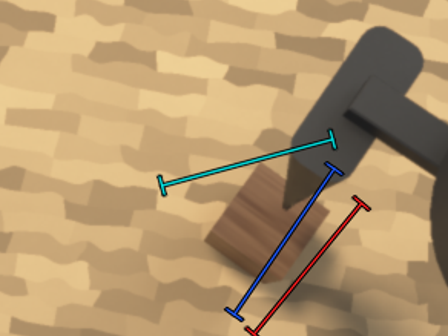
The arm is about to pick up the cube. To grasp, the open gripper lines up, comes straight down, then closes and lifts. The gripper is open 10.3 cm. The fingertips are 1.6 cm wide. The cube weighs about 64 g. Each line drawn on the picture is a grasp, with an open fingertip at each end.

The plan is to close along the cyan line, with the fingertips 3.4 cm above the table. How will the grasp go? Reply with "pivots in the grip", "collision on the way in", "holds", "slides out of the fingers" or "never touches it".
slides out of the fingers
